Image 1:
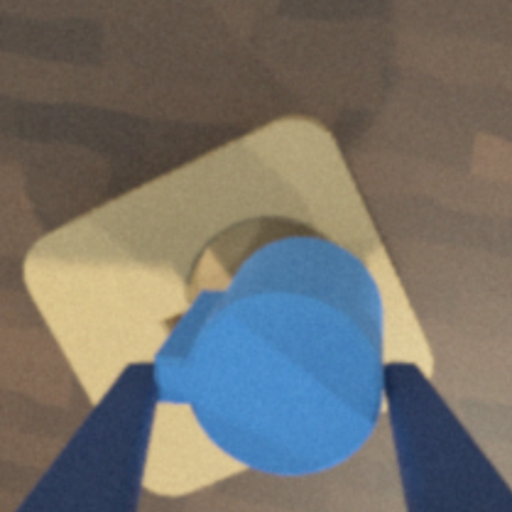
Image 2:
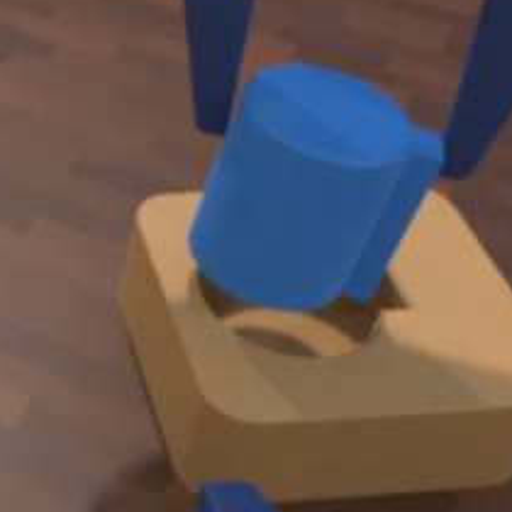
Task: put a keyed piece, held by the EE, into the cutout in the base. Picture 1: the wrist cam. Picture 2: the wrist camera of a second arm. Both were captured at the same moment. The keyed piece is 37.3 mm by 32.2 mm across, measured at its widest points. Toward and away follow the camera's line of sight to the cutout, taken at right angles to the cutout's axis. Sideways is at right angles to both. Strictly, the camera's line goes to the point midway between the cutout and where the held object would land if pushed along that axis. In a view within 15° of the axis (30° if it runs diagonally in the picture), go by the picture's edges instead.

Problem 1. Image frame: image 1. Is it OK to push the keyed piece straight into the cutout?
No. Tilt the keyed piece's rear end 5 degrees right and 3 degrees to the near side, pivoting on its leading end. Turn it 26 degrees counterclockwise, as seen from its rear end. Move the keyed piece 7.0 mm left. Then slide it straight in.
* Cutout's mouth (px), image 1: (272, 303)
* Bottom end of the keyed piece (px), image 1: (304, 310)
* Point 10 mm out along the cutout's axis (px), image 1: (269, 317)
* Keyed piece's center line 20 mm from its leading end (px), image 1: (293, 349)
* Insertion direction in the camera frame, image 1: [0.05, -0.23, 0.97]
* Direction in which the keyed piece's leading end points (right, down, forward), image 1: [0.14, -0.28, 0.95]
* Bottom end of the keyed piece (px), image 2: (263, 261)
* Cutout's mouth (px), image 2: (291, 290)
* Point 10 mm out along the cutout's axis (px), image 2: (304, 253)
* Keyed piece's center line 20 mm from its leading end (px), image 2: (298, 182)
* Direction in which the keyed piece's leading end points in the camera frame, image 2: [-0.15, 0.72, 0.68]
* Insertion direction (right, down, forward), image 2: [-0.05, 0.71, 0.70]
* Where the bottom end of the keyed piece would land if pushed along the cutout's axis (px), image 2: (256, 282)
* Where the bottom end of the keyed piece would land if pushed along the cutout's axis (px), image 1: (305, 302)
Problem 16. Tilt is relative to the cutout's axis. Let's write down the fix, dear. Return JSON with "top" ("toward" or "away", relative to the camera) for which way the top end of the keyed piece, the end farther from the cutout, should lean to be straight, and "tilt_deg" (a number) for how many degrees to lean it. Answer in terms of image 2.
{"top": "toward", "tilt_deg": 3}
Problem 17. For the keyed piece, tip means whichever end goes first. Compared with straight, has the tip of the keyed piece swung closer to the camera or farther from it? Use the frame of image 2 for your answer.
closer
